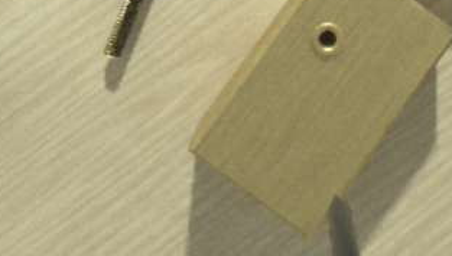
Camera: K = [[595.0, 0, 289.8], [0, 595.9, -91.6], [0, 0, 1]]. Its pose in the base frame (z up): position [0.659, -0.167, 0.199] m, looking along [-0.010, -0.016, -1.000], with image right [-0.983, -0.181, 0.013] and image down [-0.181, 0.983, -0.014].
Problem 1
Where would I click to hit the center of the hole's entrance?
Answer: [327, 39]
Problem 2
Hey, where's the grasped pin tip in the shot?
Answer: [335, 195]
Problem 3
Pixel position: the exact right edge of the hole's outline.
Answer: [336, 39]
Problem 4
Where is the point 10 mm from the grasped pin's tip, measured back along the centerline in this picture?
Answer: [341, 226]
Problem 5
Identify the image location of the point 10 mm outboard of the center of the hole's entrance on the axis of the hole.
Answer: [330, 47]
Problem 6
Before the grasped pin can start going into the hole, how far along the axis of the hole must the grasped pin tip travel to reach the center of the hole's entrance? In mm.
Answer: Unclear from nearly end-on: about 58 to 76 mm. A side view would settle it.
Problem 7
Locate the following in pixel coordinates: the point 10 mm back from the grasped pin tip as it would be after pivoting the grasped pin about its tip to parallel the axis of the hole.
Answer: [341, 223]
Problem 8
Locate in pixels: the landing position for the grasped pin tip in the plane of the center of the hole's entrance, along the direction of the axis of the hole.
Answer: [315, 91]
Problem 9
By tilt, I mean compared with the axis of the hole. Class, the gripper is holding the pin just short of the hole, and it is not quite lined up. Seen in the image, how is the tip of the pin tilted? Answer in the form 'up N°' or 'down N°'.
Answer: up 2°
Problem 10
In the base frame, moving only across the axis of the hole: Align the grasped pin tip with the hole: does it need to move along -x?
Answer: Yes
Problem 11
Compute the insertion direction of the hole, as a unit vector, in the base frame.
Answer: [0.00, 0.00, -1.00]
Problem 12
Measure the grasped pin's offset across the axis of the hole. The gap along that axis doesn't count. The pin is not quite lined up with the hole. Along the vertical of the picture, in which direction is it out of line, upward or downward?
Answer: Downward
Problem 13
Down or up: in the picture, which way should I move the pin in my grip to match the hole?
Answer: up
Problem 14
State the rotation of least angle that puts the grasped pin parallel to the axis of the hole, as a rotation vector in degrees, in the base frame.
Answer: [2, 1, 0]
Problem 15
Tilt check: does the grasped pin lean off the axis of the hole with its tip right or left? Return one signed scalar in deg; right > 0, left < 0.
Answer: 0
